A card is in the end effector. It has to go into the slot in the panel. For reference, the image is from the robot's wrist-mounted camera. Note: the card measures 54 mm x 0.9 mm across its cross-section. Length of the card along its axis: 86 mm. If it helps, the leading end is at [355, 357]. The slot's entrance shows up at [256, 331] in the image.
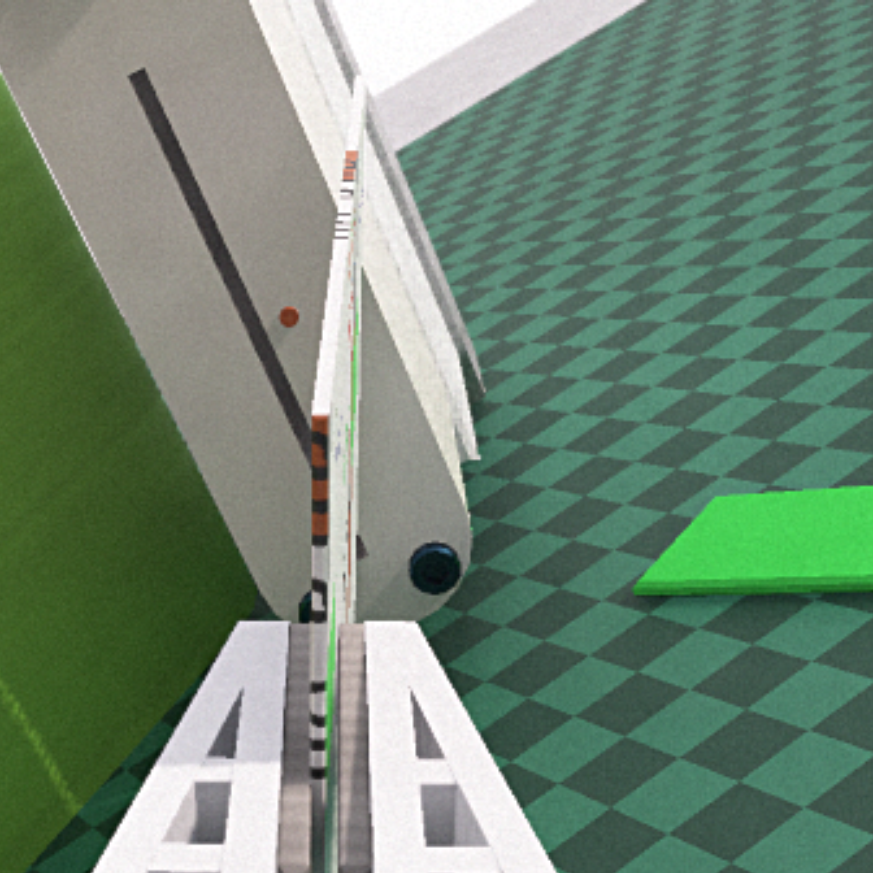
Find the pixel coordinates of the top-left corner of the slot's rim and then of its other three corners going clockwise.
[130, 81], [146, 73], [366, 551], [351, 557]

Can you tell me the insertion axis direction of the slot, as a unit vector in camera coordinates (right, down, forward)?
[0.06, -0.50, 0.86]

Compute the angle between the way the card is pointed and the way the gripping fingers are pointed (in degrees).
3

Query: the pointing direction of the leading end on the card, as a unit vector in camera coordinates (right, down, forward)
[0.09, -0.54, 0.84]

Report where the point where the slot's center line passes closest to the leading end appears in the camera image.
[255, 339]

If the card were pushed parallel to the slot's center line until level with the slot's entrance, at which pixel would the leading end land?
[355, 349]

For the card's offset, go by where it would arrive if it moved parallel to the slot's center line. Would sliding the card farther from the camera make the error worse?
Yes

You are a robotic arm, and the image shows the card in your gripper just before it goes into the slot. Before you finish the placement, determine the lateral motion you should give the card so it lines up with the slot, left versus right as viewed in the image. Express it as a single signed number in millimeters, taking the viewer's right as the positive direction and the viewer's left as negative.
-10 mm

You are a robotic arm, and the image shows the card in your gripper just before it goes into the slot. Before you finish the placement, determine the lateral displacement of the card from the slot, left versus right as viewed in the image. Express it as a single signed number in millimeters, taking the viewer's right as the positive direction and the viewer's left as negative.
+10 mm

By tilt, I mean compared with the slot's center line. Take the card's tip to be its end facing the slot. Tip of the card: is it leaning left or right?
Right.

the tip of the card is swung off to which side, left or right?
right

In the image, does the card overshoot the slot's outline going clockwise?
Yes.

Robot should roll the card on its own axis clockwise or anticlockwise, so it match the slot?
anticlockwise

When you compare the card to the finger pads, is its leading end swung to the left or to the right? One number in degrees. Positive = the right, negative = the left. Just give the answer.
2
